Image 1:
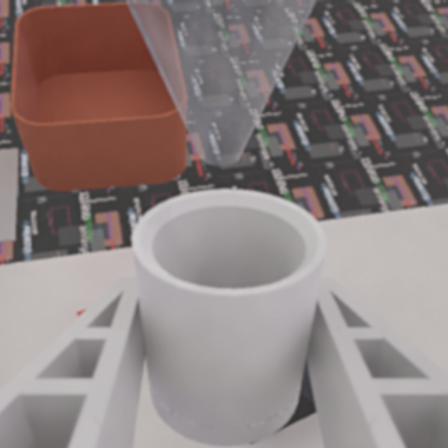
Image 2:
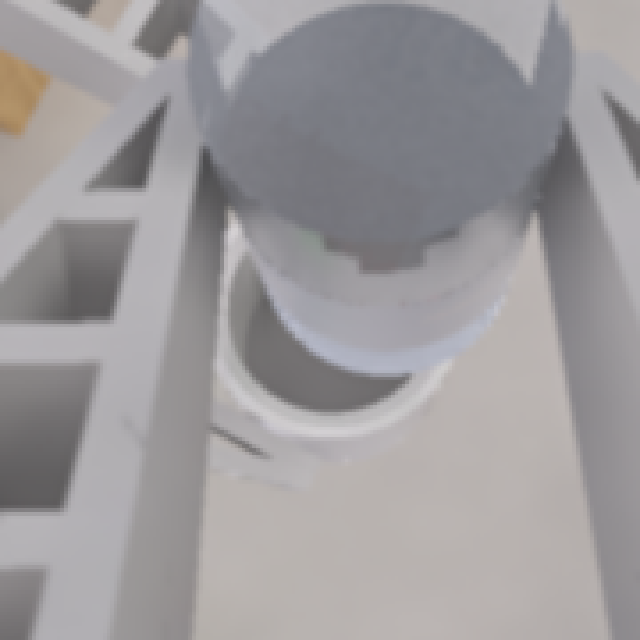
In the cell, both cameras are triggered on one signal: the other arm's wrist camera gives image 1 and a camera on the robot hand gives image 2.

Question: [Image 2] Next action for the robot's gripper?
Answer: Swing the held sample tube's back end 2 deg right, pivoting on its tip. Move the held sample tube 7.8 mm left and 2.1 mm up in the image. Then guide it straight in.
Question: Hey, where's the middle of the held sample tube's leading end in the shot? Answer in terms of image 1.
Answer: (220,156)
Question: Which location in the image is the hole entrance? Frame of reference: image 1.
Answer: (229,234)
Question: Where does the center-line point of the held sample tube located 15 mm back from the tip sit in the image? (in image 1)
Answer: (220,71)
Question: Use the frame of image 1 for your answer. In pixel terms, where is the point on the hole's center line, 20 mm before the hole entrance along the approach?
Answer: (232,130)
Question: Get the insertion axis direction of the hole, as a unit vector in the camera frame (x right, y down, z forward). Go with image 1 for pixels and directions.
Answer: [0.00, 0.74, 0.67]
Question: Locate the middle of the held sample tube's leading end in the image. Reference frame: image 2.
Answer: (389,302)
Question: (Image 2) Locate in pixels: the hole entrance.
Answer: (331,305)
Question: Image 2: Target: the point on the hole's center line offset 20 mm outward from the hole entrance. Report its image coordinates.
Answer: (329,273)
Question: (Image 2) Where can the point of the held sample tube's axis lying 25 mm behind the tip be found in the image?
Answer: (387,251)
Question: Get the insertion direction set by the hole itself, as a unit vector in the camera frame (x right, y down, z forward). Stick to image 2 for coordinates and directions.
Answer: [0.02, 0.28, 0.96]
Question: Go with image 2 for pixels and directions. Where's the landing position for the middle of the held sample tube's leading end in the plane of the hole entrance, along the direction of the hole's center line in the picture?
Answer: (386,319)
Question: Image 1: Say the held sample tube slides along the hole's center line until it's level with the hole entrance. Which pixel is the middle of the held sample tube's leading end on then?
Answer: (219,214)
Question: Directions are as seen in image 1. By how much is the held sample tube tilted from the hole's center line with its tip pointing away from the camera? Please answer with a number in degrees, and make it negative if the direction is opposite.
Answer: 3
